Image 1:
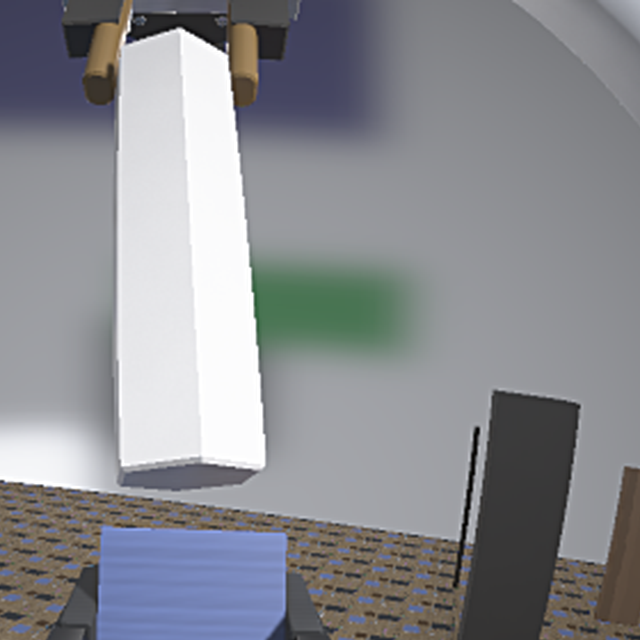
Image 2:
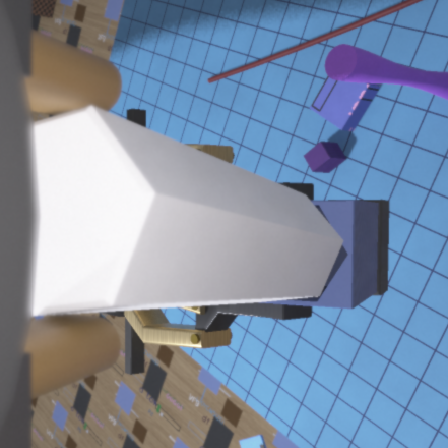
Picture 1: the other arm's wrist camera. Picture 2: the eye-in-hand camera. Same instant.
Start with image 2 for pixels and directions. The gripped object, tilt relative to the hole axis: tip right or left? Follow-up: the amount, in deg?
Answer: Right, 2 degrees

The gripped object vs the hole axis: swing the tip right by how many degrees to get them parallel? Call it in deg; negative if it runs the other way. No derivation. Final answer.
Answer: -2

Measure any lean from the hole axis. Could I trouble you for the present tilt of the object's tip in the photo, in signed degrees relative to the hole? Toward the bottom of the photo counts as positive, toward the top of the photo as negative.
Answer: +5°

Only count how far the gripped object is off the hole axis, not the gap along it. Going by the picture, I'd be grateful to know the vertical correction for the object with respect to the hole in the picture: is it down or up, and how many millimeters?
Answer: Down, 1.9 mm

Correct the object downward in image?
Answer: Yes

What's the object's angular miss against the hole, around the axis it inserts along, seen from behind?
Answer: 10 degrees counterclockwise

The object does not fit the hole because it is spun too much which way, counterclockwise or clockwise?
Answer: counterclockwise
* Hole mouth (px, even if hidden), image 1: (193, 542)
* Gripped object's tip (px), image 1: (187, 478)
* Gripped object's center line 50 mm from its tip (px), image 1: (179, 296)
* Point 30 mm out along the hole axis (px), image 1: (197, 423)
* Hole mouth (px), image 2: (289, 252)
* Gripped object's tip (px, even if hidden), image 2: (283, 249)
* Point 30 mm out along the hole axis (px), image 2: (267, 256)
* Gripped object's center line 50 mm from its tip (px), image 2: (233, 241)
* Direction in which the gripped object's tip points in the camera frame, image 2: [0.56, 0.06, 0.82]
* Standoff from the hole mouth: 16.2 mm
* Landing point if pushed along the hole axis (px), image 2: (294, 247)
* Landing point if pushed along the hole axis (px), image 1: (185, 543)

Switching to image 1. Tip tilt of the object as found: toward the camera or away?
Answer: As found, the tip is tilted 2° away from the camera.

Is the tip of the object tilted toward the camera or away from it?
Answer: away

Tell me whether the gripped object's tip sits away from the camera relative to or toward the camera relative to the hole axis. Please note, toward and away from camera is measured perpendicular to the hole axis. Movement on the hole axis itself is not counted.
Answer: Away
